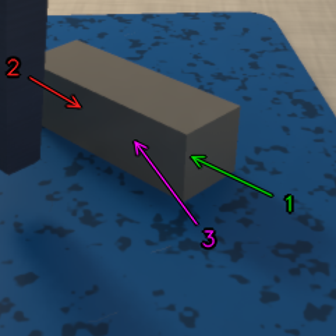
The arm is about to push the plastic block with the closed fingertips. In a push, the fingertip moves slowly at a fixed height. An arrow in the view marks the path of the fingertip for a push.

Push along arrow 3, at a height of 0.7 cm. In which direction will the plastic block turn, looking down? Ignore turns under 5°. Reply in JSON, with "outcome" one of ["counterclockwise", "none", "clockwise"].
{"outcome": "counterclockwise"}
